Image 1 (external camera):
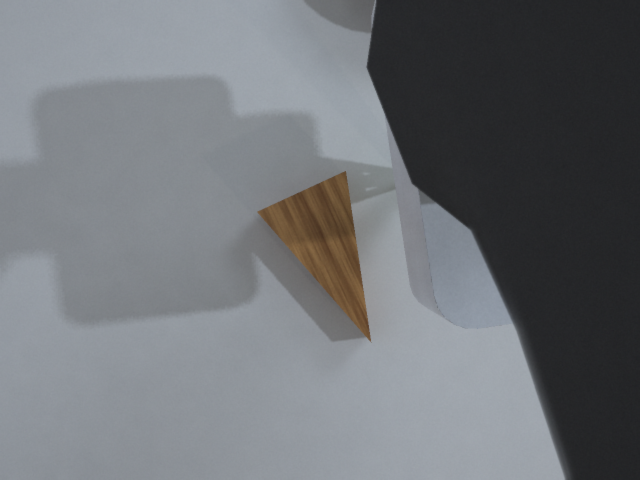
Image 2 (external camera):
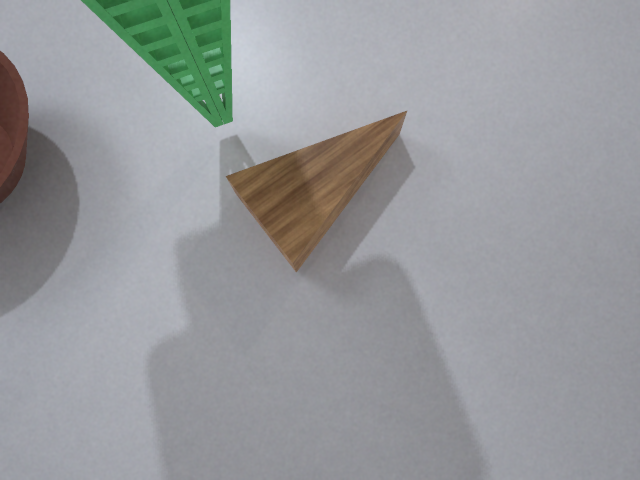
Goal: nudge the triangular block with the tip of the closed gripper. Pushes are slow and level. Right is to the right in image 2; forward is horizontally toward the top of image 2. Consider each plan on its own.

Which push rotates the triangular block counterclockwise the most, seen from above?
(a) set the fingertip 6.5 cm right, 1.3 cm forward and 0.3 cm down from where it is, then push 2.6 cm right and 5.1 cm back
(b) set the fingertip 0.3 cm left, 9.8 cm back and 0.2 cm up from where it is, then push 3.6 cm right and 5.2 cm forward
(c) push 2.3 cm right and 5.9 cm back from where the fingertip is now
(c)

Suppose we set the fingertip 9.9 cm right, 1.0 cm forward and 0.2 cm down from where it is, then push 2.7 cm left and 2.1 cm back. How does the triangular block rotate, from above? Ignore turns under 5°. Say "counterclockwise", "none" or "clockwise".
none

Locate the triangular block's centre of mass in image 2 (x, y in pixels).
[311, 190]

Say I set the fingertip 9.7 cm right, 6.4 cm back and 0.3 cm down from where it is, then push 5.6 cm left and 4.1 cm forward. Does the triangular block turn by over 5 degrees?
Yes

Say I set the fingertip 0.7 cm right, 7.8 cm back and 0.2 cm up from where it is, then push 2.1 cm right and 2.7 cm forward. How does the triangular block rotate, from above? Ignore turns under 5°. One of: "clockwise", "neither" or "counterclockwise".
neither
